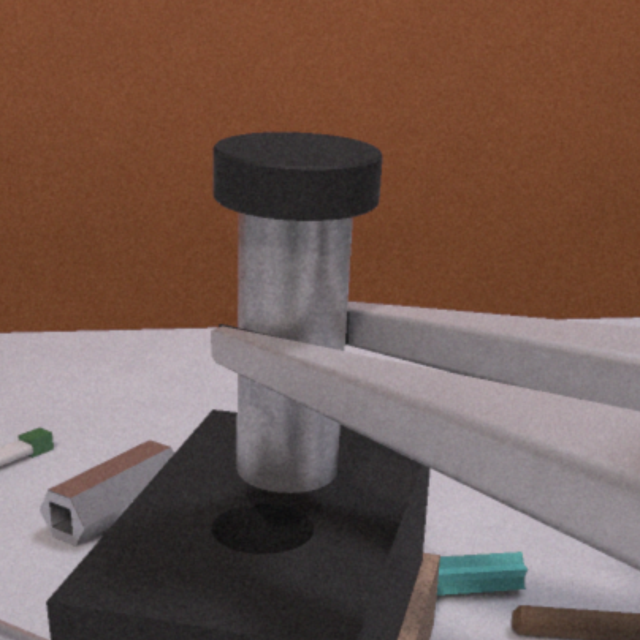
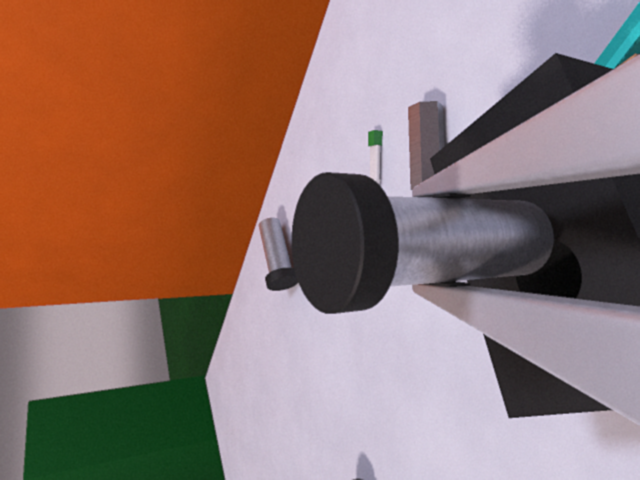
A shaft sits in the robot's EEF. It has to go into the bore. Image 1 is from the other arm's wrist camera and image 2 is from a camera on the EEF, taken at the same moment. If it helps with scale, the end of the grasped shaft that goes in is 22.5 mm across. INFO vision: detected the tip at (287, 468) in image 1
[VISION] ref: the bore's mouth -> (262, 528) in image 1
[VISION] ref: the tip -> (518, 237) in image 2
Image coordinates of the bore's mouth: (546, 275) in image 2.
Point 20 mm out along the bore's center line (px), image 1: (262, 445)
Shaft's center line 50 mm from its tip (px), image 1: (294, 246)
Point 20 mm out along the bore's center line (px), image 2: (500, 278)
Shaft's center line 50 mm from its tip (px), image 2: (387, 241)
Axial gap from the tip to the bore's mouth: 9 mm
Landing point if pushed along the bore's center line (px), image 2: (539, 237)
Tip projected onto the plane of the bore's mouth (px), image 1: (286, 506)
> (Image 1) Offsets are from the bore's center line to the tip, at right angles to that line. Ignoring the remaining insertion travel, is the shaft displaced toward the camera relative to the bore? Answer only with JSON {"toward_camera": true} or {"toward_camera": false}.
{"toward_camera": false}
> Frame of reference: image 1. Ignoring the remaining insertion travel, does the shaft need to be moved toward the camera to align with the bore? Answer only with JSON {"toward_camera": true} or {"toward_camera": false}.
{"toward_camera": true}
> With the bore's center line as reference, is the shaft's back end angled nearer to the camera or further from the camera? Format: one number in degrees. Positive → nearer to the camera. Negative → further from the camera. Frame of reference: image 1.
2
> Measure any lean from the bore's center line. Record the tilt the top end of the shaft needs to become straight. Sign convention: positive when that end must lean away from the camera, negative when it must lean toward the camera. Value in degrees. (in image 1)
2°
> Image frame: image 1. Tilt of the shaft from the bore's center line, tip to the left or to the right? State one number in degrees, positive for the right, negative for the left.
-1
